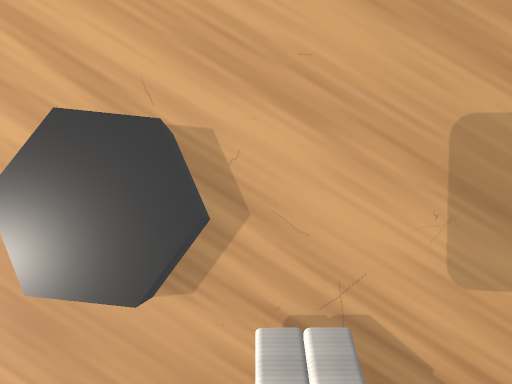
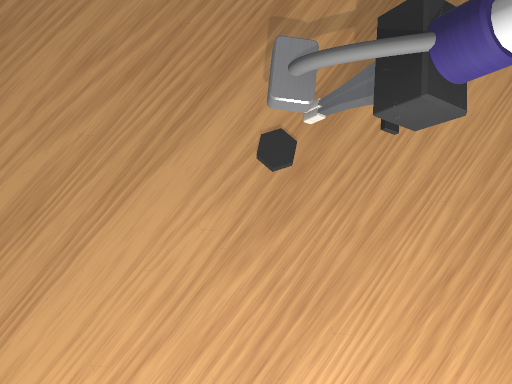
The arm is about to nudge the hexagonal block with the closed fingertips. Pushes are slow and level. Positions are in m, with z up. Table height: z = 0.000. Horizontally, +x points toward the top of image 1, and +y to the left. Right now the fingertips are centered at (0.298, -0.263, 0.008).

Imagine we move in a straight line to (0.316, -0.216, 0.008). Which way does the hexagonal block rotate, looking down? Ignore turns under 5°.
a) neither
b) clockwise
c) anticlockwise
b

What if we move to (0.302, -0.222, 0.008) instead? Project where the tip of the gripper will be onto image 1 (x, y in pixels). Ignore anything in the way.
(112, 325)

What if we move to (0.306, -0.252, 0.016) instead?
(248, 313)
